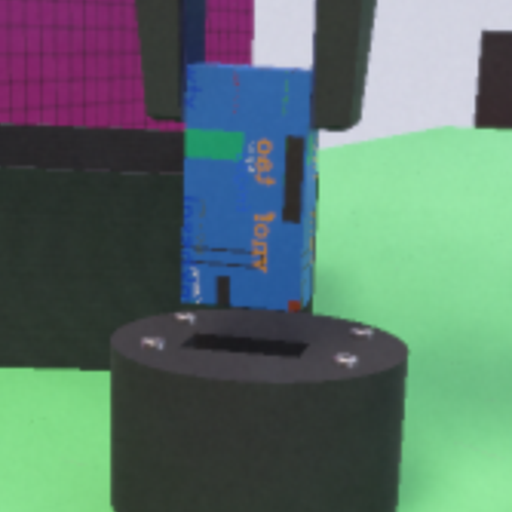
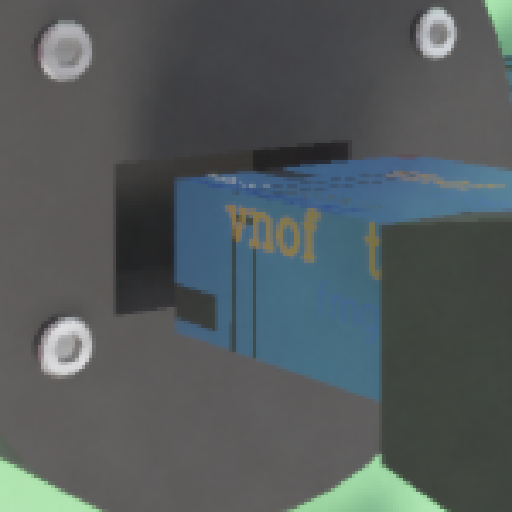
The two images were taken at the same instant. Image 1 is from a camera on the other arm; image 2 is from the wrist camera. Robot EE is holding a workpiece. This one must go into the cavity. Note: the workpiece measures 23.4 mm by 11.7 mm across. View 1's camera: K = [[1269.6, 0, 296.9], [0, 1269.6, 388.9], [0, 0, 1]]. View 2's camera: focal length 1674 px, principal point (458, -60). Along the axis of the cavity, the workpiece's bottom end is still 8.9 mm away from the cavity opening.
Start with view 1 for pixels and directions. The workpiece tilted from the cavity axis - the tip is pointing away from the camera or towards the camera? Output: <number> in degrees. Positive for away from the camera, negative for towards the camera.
+0.3
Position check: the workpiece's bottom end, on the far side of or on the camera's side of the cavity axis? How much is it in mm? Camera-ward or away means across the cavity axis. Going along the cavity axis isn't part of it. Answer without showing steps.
0 mm
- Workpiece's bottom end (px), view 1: (246, 301)
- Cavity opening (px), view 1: (245, 345)
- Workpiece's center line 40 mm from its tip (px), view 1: (254, 93)
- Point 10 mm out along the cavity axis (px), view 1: (247, 296)
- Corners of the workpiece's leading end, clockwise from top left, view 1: (181, 302), (197, 290), (310, 300), (299, 312)
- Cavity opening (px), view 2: (238, 223)
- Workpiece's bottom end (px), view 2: (298, 237)
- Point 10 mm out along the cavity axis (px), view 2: (306, 239)
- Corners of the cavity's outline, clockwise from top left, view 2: (113, 163), (350, 140), (350, 277), (113, 316)
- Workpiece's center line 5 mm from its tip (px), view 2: (335, 246)
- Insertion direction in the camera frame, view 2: [-0.65, 0.00, 0.76]
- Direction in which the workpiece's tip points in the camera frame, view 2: [-0.66, 0.00, 0.75]
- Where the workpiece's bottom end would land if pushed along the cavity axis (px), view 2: (238, 223)
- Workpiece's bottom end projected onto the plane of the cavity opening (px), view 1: (245, 345)
